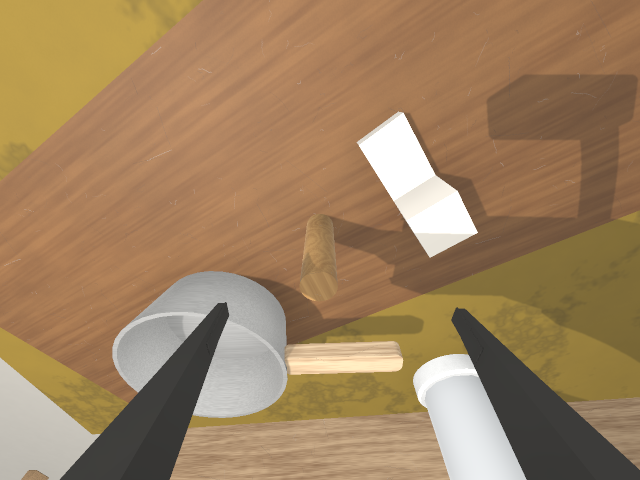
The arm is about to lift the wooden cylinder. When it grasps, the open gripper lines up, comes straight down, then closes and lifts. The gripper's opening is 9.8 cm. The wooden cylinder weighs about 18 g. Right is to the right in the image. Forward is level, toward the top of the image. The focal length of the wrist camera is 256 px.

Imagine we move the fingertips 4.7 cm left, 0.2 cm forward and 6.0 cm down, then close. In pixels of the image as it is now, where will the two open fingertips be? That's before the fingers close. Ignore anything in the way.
[184, 237] and [338, 240]

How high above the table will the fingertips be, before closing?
5.1 cm

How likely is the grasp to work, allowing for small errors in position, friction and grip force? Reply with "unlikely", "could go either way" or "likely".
unlikely

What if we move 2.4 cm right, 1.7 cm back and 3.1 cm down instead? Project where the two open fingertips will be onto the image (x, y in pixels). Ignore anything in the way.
[293, 291] and [463, 295]

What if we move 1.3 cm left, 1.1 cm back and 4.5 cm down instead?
[234, 268] and [395, 271]
